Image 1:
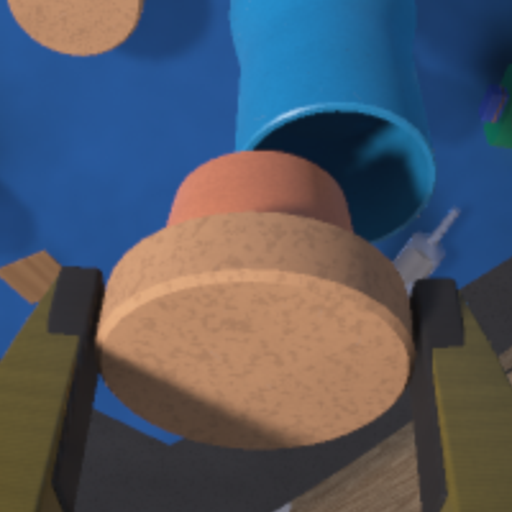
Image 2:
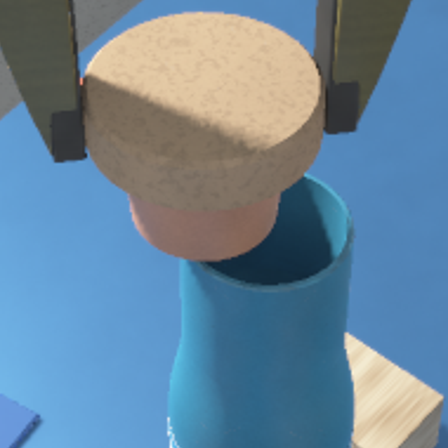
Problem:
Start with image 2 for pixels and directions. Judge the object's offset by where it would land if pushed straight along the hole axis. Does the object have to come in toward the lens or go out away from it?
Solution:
out
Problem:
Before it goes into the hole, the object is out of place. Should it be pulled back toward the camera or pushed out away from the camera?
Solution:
Pushed out
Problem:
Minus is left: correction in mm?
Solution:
11.9 mm
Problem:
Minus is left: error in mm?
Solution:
-11.9 mm
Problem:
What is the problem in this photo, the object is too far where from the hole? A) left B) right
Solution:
A
